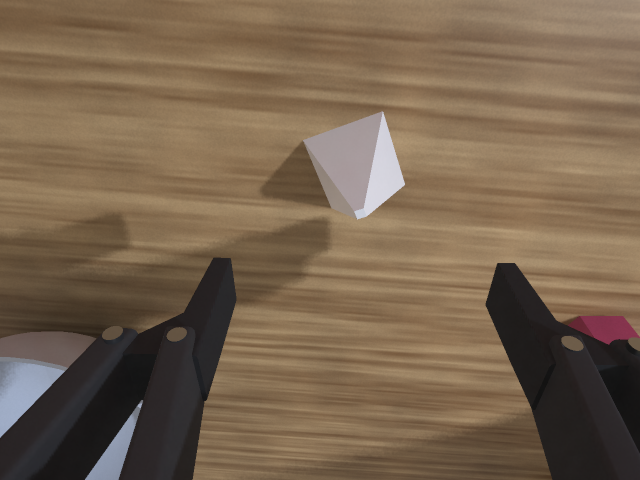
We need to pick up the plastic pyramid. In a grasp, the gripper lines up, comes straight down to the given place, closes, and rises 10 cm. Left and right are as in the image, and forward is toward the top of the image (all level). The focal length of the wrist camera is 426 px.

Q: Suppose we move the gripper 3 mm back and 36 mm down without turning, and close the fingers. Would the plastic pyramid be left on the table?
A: Yes.
